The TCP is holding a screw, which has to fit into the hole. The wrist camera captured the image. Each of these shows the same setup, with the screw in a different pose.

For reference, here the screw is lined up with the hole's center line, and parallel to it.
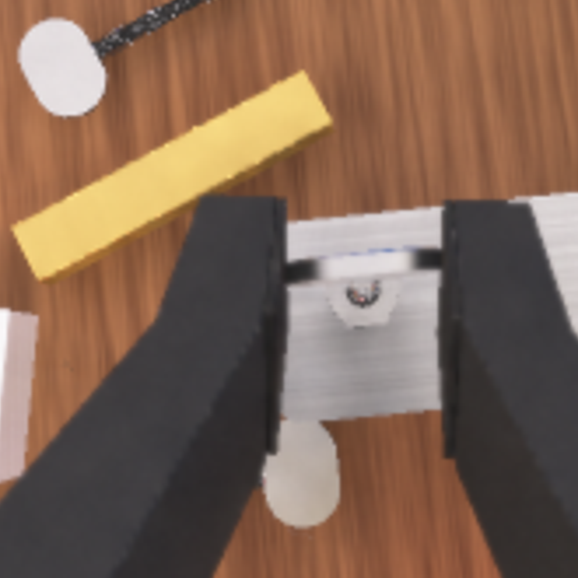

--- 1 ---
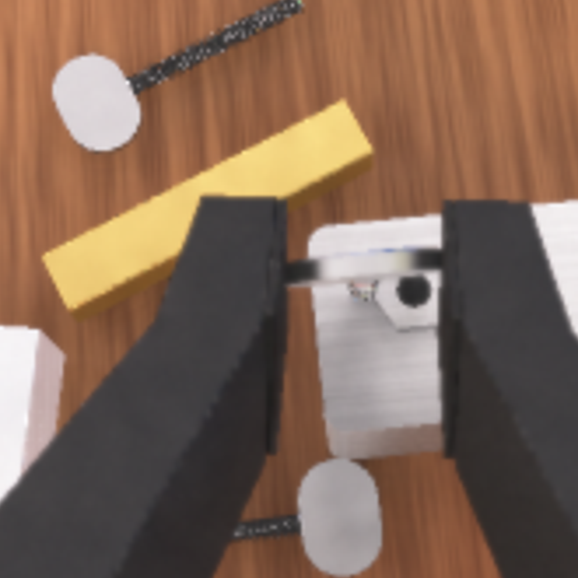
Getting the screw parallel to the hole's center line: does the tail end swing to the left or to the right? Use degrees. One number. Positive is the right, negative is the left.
1
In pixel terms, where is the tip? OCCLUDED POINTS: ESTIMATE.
[363, 285]
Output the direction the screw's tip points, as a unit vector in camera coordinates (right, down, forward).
[0.03, 0.15, 0.99]

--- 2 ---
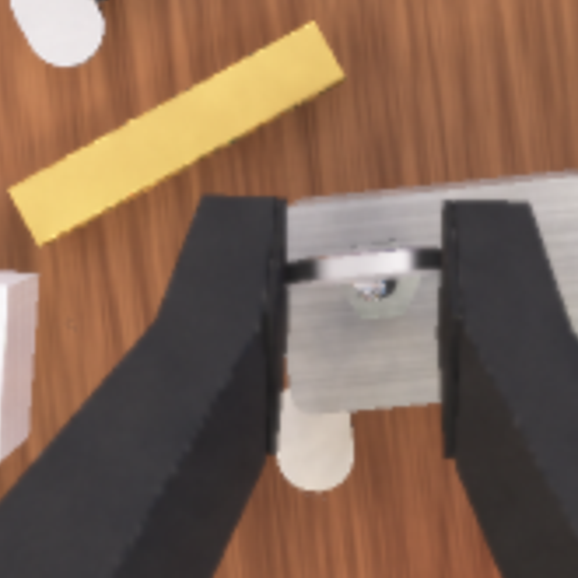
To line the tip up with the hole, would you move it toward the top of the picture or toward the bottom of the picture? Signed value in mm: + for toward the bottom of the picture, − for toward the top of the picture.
-0.5
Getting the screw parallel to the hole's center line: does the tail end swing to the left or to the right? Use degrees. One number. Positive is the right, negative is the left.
1
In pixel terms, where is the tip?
[370, 285]
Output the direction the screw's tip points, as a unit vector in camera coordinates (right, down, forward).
[0.06, 0.15, 0.99]

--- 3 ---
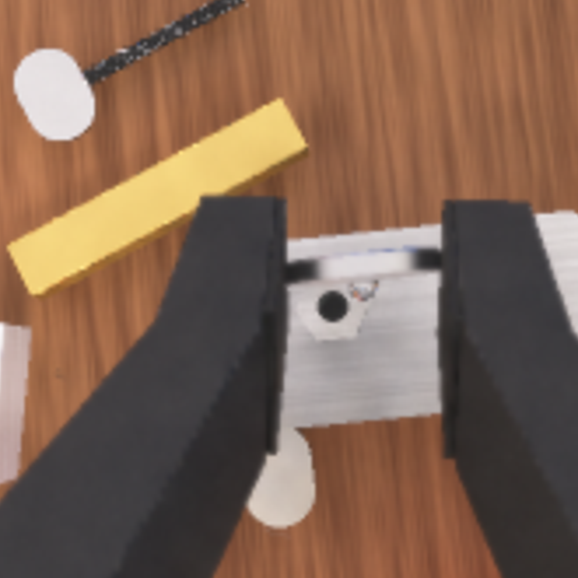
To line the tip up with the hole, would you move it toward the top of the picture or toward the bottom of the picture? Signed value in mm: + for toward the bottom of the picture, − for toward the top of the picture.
1.5
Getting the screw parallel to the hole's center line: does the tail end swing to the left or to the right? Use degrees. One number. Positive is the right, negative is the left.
0
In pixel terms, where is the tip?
[363, 285]
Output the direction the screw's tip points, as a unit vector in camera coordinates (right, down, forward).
[0.03, 0.15, 0.99]
